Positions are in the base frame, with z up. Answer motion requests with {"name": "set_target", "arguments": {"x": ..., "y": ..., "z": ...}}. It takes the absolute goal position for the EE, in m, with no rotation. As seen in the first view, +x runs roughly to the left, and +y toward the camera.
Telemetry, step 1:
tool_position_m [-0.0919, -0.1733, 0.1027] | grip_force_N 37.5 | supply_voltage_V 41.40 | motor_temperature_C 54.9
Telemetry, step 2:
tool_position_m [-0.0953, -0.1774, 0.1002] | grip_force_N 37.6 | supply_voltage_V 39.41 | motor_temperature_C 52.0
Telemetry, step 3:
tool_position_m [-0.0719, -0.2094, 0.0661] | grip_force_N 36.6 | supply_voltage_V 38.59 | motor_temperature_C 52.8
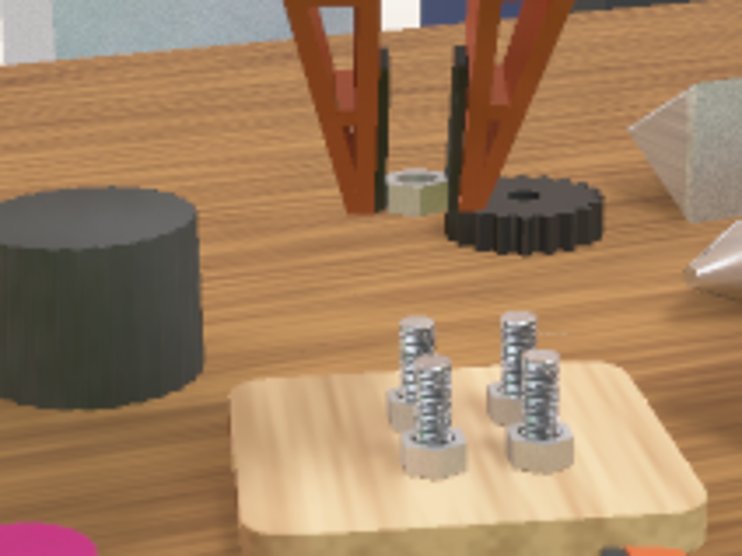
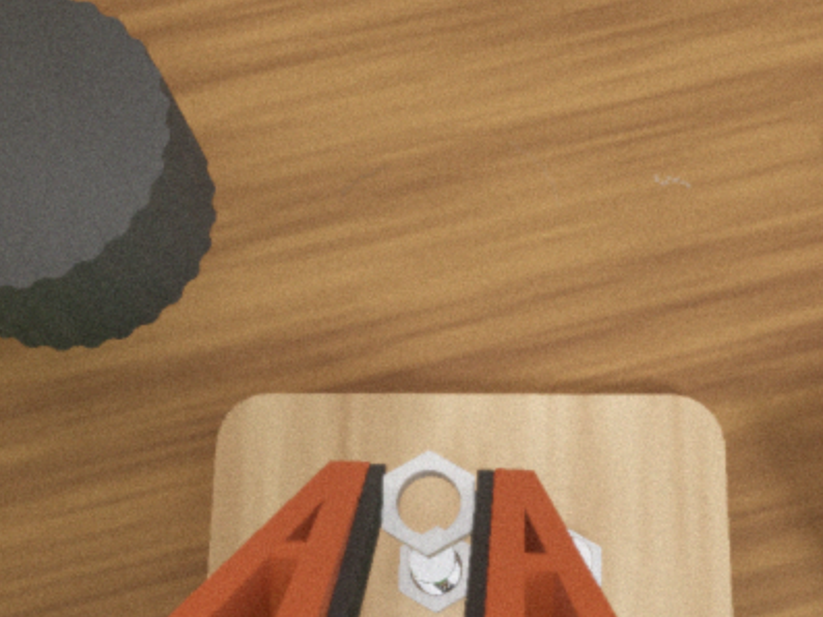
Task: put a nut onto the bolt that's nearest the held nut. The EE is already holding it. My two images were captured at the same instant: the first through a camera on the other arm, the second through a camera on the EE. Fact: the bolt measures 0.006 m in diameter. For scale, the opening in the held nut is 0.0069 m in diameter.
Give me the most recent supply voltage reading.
38.59 V
